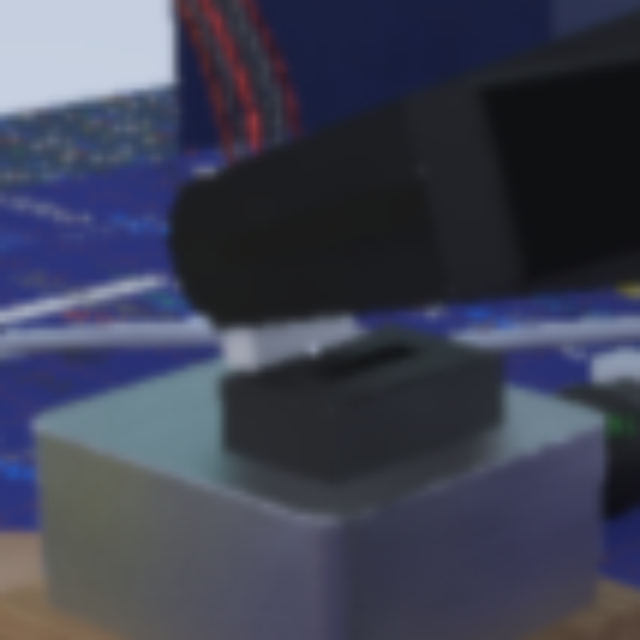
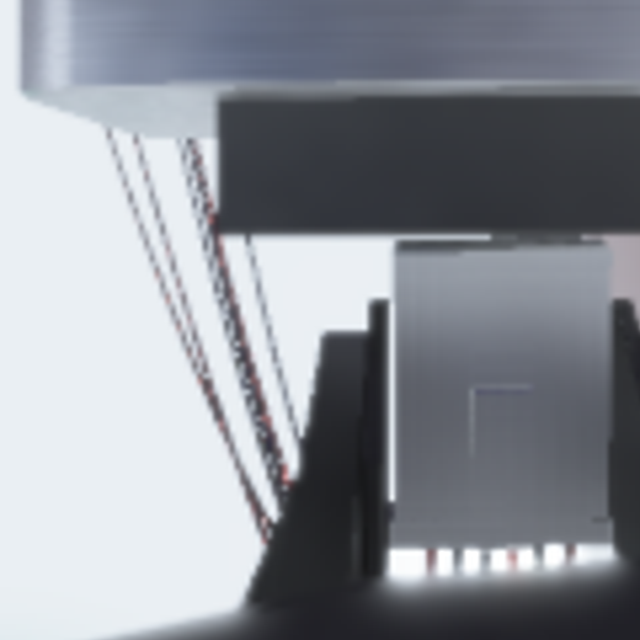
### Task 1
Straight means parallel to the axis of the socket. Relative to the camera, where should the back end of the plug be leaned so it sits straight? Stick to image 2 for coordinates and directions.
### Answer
Toward the camera
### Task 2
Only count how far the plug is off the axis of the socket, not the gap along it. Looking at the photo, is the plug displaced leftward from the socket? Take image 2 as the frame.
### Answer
No
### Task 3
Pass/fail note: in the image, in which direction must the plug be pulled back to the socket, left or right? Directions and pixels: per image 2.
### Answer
Left
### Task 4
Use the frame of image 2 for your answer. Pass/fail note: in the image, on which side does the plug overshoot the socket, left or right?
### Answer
Right
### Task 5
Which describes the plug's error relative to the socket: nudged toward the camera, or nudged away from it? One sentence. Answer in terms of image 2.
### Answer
It's nudged away from the camera.
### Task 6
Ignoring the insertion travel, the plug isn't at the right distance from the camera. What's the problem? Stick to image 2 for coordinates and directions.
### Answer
It's too far from the camera.
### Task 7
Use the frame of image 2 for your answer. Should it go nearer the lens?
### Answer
Yes
